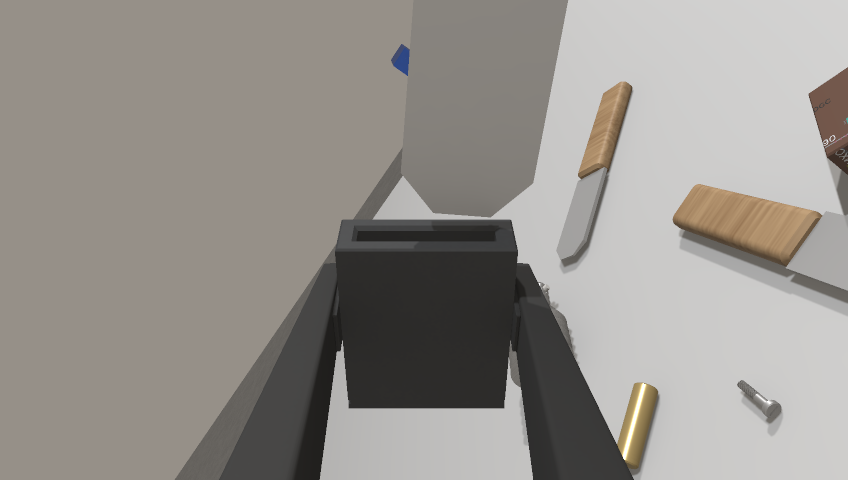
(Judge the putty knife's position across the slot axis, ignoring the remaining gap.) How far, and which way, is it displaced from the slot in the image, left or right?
7 mm right

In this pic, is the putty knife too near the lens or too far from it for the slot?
Too far

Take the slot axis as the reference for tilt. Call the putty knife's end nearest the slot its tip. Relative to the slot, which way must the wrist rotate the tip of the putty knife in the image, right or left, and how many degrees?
Right, 5 degrees

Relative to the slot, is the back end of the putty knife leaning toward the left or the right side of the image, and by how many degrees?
Toward the right side, 5 degrees
